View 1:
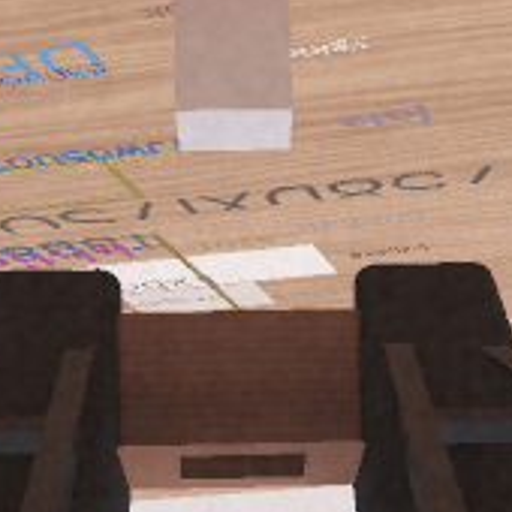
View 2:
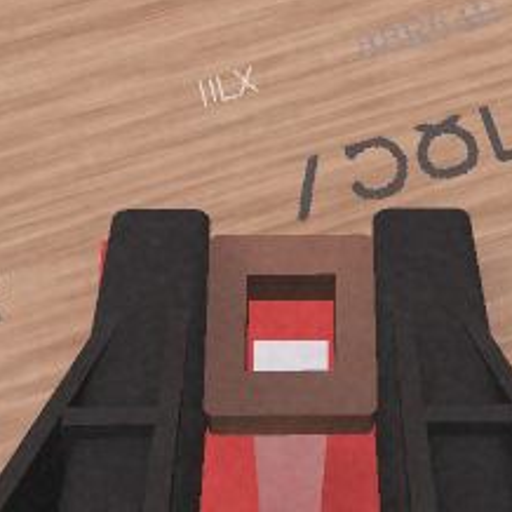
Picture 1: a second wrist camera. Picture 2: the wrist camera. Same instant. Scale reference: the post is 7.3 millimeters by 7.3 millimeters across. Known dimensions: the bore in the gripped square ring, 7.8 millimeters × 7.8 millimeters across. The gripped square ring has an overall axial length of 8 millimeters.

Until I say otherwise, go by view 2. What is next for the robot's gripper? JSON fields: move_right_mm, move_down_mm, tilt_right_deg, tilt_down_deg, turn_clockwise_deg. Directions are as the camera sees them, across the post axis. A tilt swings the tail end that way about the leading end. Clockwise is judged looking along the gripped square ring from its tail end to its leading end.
{"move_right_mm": 0.0, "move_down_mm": -0.2, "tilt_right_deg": 0, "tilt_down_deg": 0, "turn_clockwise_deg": 0}
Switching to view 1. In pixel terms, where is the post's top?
[234, 130]
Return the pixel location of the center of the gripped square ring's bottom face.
[239, 339]
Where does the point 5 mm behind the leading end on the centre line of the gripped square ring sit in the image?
[240, 417]
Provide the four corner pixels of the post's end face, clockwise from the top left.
[175, 110], [292, 109], [290, 149], [179, 150]
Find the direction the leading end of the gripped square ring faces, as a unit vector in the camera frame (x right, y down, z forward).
[-0.03, -0.98, 0.18]
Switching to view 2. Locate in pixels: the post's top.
[290, 380]
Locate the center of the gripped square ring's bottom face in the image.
[290, 346]
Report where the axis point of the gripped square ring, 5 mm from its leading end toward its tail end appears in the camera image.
[291, 331]
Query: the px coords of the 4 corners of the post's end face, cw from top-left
[254, 341], [327, 340], [328, 421], [252, 422]
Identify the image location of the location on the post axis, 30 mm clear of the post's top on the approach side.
[291, 292]
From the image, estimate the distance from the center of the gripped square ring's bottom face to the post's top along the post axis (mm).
14
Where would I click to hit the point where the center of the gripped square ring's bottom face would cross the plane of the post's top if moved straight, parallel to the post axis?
[290, 383]
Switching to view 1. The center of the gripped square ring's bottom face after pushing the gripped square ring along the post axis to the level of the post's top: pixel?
[234, 129]
